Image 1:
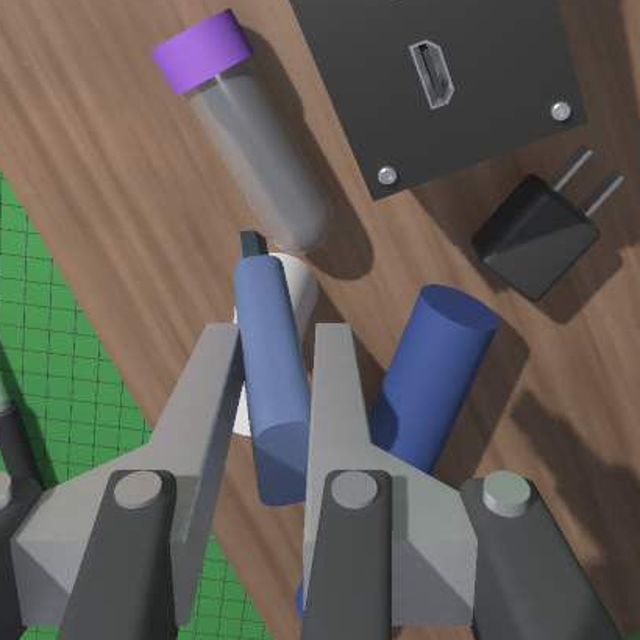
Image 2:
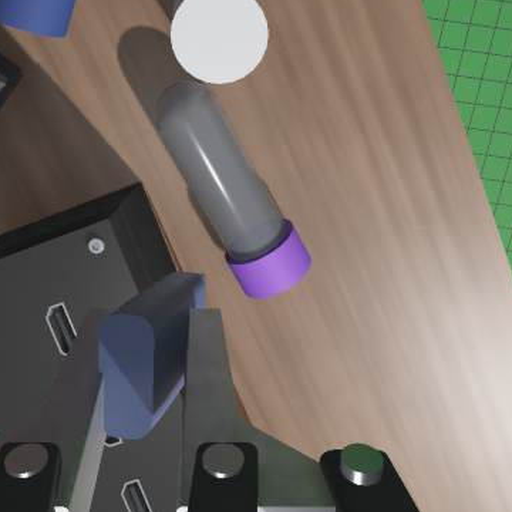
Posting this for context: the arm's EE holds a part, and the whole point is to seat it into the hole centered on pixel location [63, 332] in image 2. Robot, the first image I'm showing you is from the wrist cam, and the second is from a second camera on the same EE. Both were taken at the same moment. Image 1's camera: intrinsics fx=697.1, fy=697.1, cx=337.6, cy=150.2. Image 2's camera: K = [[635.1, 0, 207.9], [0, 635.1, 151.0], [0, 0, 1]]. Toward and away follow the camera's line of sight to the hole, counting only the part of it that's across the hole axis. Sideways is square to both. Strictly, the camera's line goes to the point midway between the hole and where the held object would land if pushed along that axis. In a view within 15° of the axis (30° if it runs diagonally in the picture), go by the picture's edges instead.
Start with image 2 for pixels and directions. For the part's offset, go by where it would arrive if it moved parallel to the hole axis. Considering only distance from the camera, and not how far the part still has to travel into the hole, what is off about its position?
It is too close to the camera

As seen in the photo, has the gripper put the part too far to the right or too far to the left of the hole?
It has put it too far to the right.

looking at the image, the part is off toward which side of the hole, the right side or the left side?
the right side

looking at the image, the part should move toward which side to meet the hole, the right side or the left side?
the left side

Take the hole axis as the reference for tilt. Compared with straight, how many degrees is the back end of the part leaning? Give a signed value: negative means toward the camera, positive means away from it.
-3°

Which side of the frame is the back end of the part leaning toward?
Left

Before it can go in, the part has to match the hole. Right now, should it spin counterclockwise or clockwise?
counterclockwise
